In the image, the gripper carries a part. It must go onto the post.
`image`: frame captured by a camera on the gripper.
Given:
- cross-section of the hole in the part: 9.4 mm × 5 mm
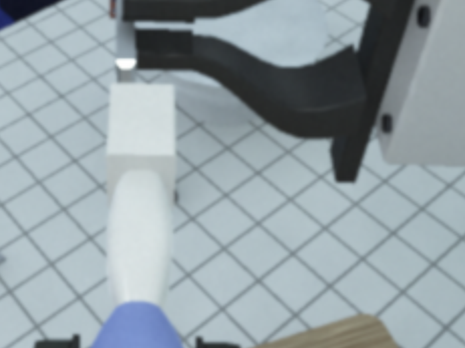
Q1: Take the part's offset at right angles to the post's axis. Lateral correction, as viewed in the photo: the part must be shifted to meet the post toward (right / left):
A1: Left
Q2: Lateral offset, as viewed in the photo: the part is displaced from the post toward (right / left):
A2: Right
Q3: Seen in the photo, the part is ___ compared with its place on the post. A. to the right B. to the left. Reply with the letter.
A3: A
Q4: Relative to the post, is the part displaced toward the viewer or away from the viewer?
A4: Toward the viewer
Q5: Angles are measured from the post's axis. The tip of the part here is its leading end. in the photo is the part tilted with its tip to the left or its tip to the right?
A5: right
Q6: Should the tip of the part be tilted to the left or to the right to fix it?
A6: The tip should be tilted to the left.
